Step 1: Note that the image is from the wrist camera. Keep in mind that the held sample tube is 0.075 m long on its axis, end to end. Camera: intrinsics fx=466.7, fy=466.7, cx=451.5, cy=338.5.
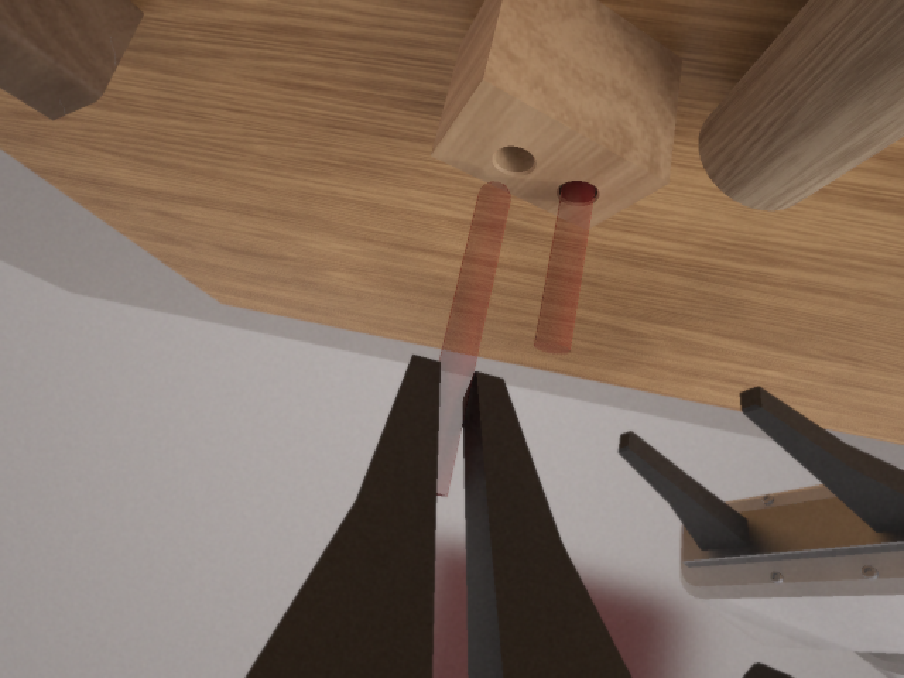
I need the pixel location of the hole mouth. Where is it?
(514, 161)
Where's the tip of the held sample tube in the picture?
(497, 184)
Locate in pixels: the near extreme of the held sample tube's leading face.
(498, 180)
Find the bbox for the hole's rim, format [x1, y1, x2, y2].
[494, 148, 533, 174]
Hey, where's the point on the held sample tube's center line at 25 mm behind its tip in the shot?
(477, 274)
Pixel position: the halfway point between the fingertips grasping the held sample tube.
(452, 379)
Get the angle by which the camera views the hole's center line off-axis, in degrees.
53
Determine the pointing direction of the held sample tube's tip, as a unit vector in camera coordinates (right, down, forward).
[0.22, -0.94, 0.25]
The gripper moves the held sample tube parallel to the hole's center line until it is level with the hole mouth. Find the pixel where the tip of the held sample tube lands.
(499, 174)
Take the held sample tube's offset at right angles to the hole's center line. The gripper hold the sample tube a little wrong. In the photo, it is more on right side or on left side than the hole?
Left side
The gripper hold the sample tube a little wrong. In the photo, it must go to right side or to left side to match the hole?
Right side
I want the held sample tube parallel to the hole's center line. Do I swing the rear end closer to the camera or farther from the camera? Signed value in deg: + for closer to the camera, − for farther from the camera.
1
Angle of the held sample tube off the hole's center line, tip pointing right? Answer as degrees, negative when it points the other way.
0
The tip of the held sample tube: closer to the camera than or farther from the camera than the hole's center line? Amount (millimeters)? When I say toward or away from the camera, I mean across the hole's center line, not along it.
6.1 mm farther
